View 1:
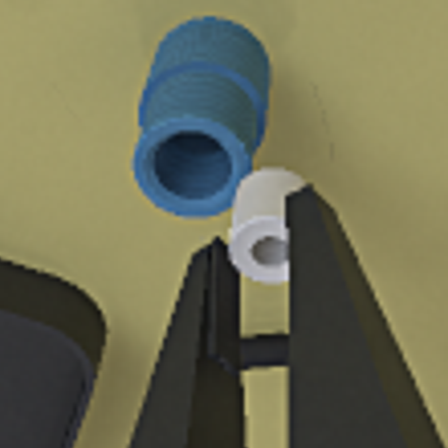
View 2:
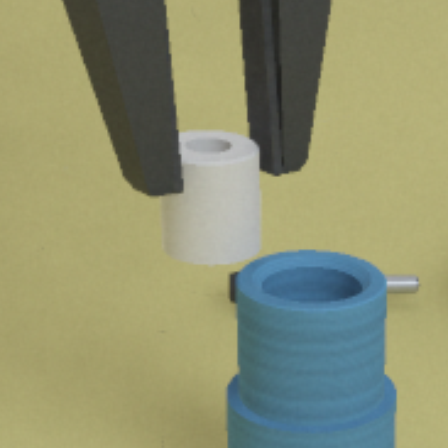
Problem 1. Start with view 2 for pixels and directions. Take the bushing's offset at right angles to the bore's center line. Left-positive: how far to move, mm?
-15.2 mm
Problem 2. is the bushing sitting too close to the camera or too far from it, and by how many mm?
too far from the camera, 7.1 mm
